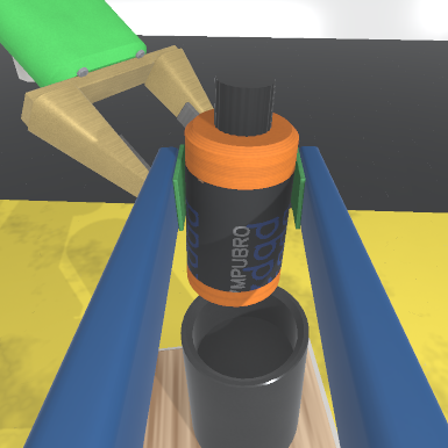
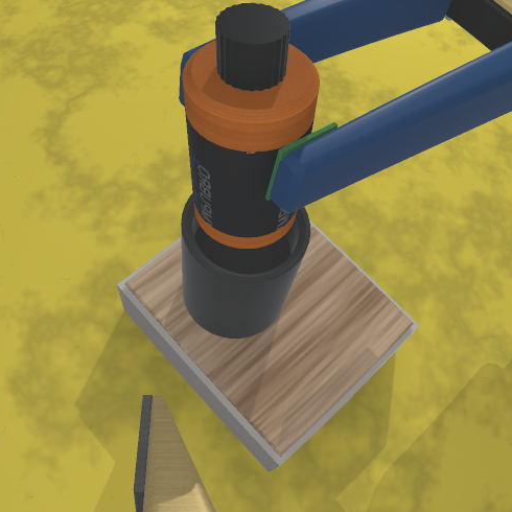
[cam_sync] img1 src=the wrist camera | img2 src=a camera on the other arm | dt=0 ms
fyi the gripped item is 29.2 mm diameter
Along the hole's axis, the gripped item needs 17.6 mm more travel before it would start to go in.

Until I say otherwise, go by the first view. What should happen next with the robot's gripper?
Tilt the gripped item's tail end 4 degrees to the left, pivoting on its lower end. Move the gripped item 3.5 mm to the right and 5.4 mm nearer to the camera. Then push it straight in.
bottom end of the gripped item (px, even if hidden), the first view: (233, 275)
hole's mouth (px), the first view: (245, 325)
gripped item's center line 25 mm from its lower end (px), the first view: (237, 211)
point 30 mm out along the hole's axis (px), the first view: (244, 258)
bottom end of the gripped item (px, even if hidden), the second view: (245, 208)
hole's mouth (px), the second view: (246, 222)
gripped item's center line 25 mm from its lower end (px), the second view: (248, 151)
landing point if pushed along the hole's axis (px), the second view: (240, 238)
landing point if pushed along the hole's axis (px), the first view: (234, 312)
